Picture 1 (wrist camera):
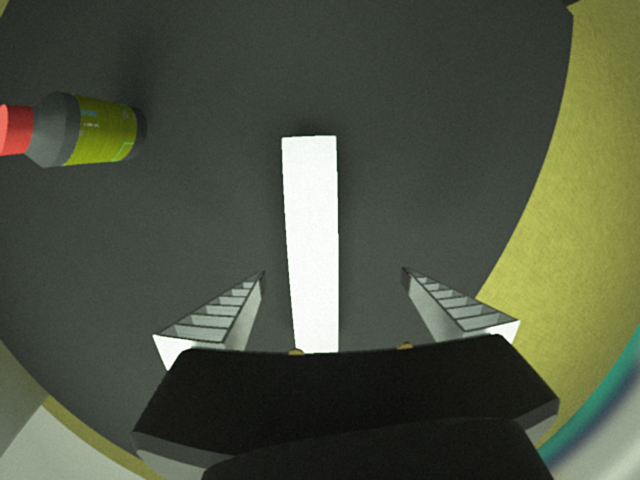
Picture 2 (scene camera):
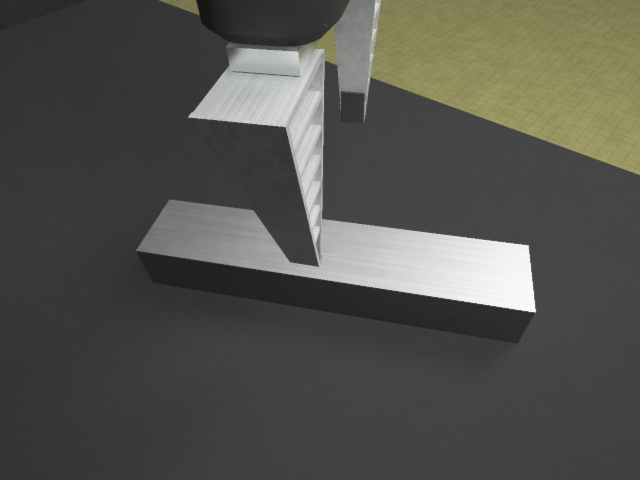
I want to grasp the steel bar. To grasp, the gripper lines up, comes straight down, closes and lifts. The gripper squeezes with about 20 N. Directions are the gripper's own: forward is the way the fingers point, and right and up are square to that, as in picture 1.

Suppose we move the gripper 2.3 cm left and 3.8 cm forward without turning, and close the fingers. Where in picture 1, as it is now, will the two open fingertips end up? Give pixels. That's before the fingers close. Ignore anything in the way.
(245, 257) and (355, 255)

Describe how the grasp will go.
It's held firmly, and lifts cleanly.

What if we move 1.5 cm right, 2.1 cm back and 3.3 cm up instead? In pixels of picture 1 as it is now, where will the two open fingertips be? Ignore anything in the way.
(282, 234) and (443, 232)

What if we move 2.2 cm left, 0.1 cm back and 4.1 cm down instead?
(241, 332) and (362, 331)

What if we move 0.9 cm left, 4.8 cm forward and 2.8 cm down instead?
(269, 284) and (369, 282)

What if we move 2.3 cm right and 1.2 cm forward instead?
(304, 270) and (426, 266)

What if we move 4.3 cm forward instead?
(276, 254) and (383, 252)

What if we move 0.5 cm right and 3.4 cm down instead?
(278, 324) and (401, 319)
